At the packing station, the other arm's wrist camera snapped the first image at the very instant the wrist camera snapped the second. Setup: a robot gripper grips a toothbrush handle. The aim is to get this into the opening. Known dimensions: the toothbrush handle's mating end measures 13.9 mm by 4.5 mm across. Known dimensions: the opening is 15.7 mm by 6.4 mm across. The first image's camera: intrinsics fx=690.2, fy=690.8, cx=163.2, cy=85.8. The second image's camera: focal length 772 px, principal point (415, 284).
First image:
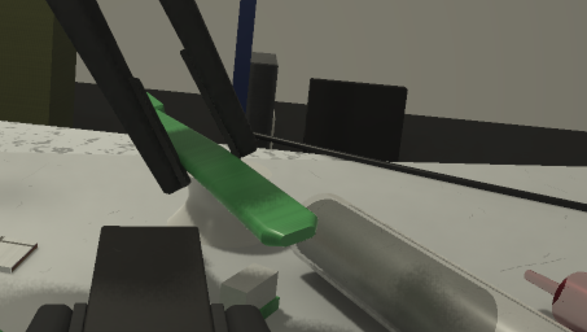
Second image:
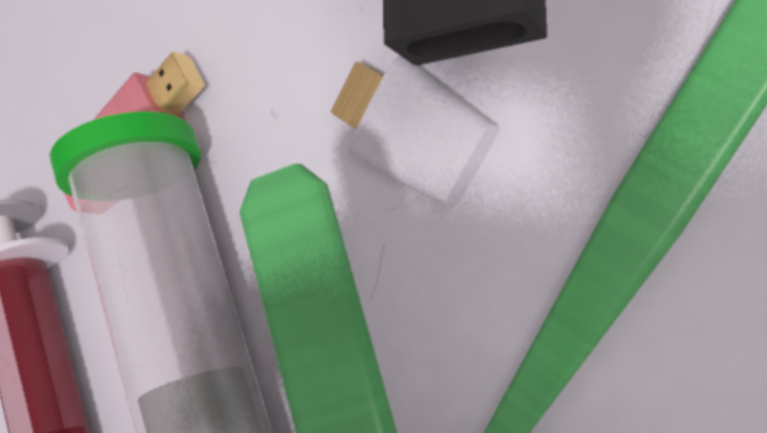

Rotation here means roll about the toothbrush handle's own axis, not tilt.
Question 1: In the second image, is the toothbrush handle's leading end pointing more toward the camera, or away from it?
Away
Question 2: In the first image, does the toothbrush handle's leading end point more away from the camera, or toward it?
Toward
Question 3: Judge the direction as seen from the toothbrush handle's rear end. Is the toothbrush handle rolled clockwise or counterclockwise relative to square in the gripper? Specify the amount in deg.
Counterclockwise, 17 degrees
